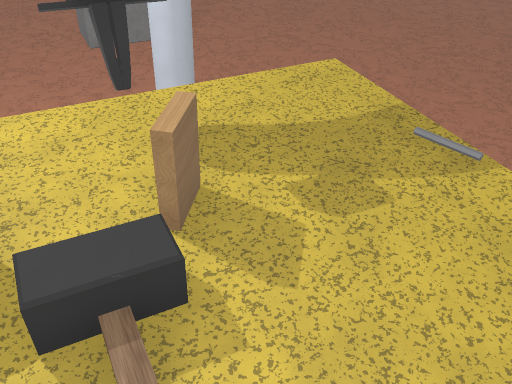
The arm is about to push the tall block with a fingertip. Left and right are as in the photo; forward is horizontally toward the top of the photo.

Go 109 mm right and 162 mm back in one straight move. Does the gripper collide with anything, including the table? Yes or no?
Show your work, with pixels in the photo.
Path of the gripper's tip: (123, 89) to (212, 180)
Height above the table: 57 mm to 57 mm
After 113 mm, a finger hits the tall block at (178, 120).
Answer: Yes
